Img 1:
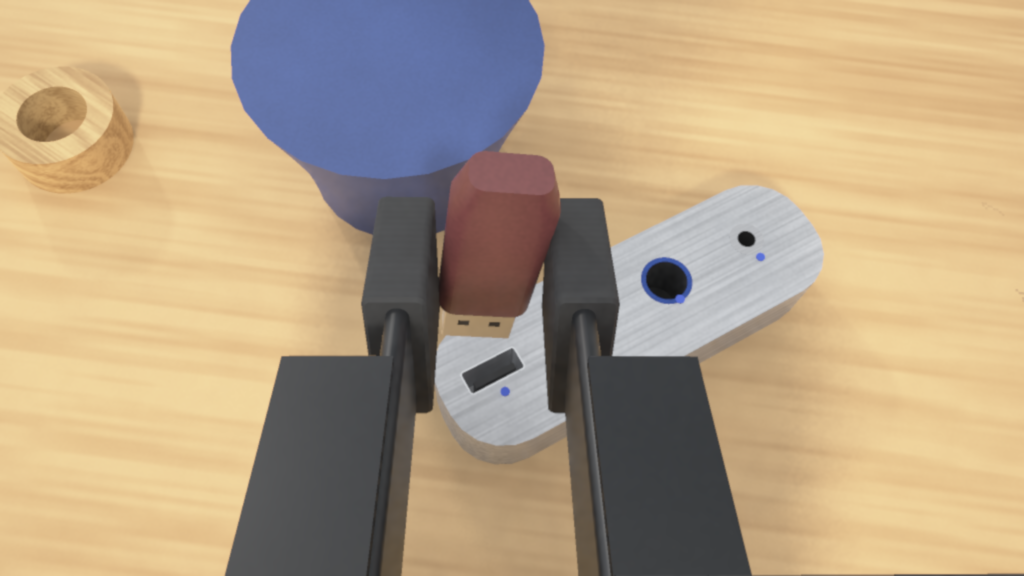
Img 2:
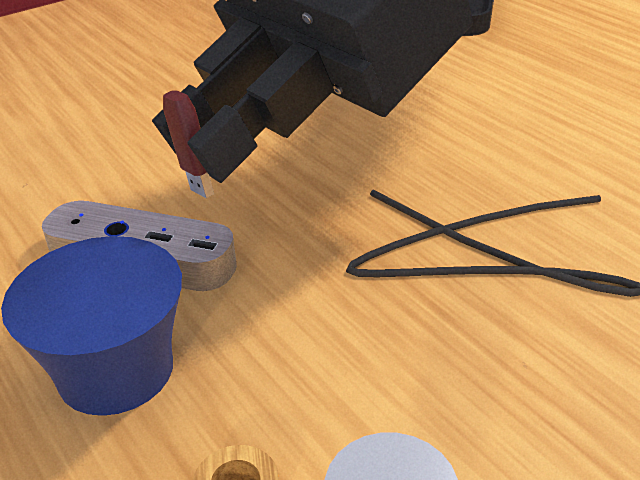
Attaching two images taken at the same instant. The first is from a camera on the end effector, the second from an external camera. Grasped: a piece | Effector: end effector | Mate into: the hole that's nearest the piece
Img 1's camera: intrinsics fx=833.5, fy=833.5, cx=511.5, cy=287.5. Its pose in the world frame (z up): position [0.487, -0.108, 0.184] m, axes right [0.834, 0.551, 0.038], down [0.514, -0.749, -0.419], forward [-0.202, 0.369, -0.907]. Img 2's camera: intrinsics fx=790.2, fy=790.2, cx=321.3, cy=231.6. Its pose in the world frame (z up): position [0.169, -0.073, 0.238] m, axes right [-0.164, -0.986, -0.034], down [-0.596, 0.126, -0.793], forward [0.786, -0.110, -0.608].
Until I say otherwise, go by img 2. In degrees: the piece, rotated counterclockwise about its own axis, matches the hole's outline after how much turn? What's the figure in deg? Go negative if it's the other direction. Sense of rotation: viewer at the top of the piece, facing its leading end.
29

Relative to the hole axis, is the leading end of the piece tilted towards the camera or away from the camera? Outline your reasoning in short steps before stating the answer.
Leading end at (202, 192)
30 mm back along its center line: (185, 131)
If it were straight, that would be at (193, 131)
The difference has a component of 2.0 px away from the camera
At about 1.22 px/mm, that's 2.0 / 1.22 = 1.6 mm
Its top leans asin(1.6 / 30) = 3° that way, so its leading end points towards the camera
Answer: Towards

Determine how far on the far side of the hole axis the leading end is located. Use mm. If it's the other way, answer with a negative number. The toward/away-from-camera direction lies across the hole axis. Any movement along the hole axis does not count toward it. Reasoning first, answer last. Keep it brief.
Img 2: leading end at (202, 192), hole at (202, 244)
Img 1: leading end at (475, 326), hole at (492, 370)
Let g be the gap along the axis, d the offset away from img 2's camera, and s the offset to the right in img 2
s ≈ 3.5 mm
In img 2 it looks 22.3 mm out along the axis: 0.79 g + 0.61 d = 22.3
In img 1 it looks -3.4 mm across the axis (right is positive): 0.88 d - 0.48 s = -3.4
Solving: g = 29.7 mm, d = -2.0 mm
Answer: -2.0

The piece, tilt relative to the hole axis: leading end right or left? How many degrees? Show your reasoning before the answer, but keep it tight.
Leading end at (202, 192)
30 mm back along its center line: (185, 131)
If it were straight, that would be at (193, 131)
The difference has a component of 7.9 px left
At about 2.48 px/mm, that's 7.9 / 2.48 = 3.2 mm
Its top leans asin(3.2 / 30) = 6° that way, so its leading end points right
Answer: Right, 6 degrees
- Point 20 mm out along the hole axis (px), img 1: (494, 335)
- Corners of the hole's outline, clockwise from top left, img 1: (460, 374), (512, 347), (524, 367), (472, 394)
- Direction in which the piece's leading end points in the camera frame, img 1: [-0.14, 0.47, 0.87]
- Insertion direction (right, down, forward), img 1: [-0.04, 0.42, 0.91]
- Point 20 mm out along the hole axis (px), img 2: (196, 208)
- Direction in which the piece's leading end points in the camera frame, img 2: [0.15, 0.80, 0.58]
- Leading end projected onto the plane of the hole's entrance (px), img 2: (210, 246)
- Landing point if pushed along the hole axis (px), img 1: (475, 379)
